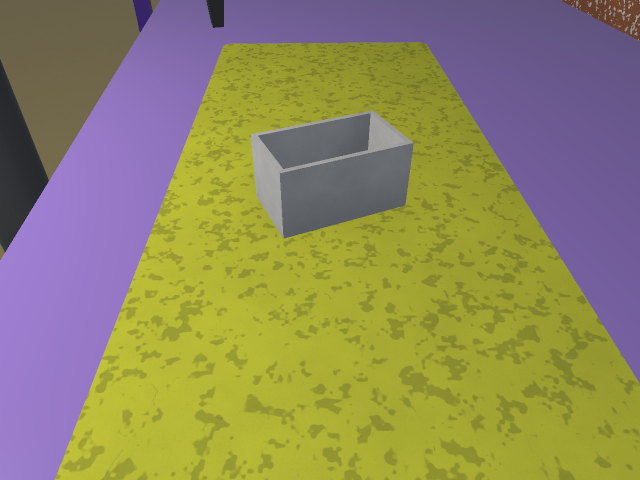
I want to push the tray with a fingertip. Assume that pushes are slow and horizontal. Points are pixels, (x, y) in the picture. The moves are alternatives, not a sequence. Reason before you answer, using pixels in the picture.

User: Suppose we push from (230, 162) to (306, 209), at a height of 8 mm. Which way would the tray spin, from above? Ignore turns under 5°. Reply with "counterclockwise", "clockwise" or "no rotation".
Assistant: Center of mass: (330, 176)
Looking along the push, its line passes 30 mm right of the center of mass.
Pushing on the right turns it counterclockwise.
Answer: counterclockwise

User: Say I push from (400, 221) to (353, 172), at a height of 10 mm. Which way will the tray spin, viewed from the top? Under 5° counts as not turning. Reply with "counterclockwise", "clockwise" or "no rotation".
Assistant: Center of mass: (330, 176)
Looking along the push, its line passes 28 mm right of the center of mass.
Pushing on the right turns it counterclockwise.
Answer: counterclockwise

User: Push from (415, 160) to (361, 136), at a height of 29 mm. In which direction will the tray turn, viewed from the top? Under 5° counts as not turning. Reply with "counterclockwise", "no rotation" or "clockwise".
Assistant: Center of mass: (330, 176)
Looking along the push, its line passes 57 mm right of the center of mass.
Pushing on the right turns it counterclockwise.
Answer: counterclockwise

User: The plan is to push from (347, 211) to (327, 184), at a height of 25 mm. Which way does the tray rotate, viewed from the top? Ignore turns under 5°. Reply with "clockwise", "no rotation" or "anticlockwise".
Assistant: Center of mass: (330, 176)
Looking along the push, its line passes 8 mm left of the center of mass.
Pushing on the left turns it clockwise.
Answer: clockwise

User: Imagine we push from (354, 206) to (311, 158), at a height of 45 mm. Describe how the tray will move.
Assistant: Center of mass: (330, 176)
Looking along the push, its line passes 18 mm left of the center of mass.
Pushing on the left turns it clockwise.
Answer: It slides, and turns clockwise by about 20° (seen from above).
